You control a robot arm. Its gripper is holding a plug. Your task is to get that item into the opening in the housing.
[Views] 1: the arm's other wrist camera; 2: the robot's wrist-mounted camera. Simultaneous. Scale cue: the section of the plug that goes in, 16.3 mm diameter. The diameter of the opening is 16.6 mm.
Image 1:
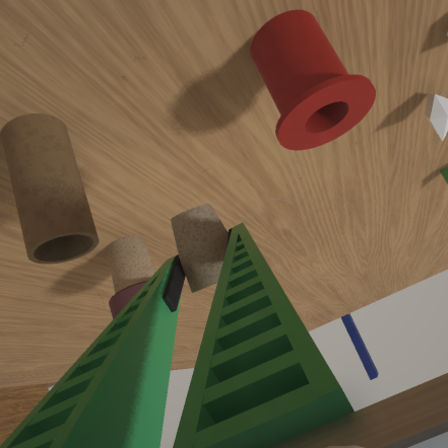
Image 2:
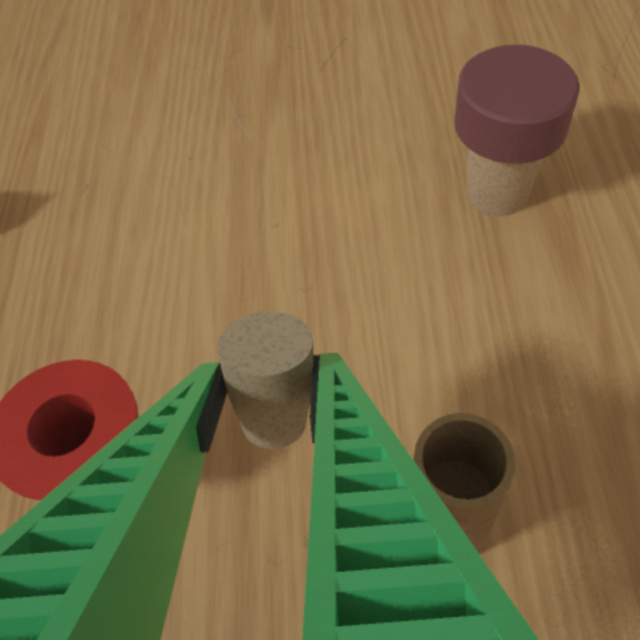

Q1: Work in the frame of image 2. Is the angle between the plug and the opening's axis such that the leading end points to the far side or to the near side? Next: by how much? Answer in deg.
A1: Near side, 17°
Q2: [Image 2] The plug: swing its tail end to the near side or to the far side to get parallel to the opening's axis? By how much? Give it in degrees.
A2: Near side, 17°
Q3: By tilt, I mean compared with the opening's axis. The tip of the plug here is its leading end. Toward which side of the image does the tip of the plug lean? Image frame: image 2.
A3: Left
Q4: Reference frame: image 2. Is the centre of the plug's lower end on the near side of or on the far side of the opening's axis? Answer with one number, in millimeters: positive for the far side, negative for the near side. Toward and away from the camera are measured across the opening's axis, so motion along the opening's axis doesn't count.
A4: 8
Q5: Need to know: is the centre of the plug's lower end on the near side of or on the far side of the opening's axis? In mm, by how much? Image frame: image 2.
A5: Far side, 8 mm
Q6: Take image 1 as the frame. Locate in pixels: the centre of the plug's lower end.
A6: (190, 212)
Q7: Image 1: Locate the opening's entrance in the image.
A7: (64, 248)
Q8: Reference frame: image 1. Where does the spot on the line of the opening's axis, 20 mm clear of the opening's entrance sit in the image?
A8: (80, 312)
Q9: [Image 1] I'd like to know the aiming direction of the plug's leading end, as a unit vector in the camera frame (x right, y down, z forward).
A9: [-0.39, -0.92, 0.07]
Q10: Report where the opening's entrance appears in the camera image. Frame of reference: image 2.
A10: (464, 458)
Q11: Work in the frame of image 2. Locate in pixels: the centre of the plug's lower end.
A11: (274, 424)
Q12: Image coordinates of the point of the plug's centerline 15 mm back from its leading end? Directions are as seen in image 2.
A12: (268, 370)
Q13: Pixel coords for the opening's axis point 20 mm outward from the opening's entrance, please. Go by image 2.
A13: (475, 415)
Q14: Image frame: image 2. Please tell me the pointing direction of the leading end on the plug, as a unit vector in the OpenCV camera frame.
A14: [0.02, 0.76, 0.65]
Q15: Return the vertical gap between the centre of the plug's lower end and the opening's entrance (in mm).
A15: 4 mm
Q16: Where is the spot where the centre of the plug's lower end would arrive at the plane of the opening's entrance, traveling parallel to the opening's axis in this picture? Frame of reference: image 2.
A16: (277, 431)
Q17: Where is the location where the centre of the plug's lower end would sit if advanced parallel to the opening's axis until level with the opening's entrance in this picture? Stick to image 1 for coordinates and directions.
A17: (186, 201)
